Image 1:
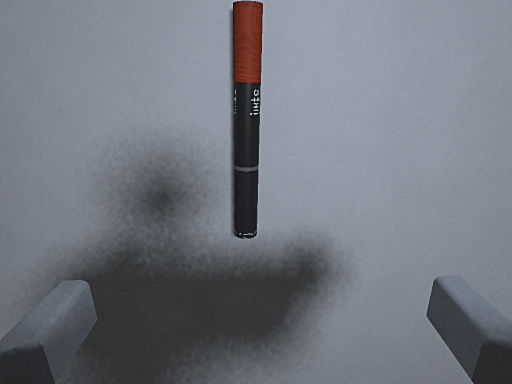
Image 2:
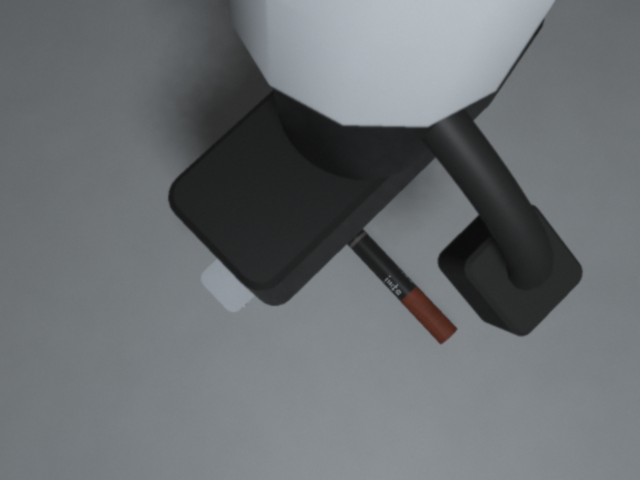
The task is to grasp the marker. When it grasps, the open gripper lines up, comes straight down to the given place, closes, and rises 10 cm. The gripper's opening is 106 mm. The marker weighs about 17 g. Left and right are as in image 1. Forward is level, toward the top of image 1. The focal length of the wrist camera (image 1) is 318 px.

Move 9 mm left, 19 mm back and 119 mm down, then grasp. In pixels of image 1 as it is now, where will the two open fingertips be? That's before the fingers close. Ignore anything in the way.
(168, 207) and (322, 205)

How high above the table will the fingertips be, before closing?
5 mm

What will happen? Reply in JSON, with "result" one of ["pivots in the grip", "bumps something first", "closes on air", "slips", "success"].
{"result": "success"}
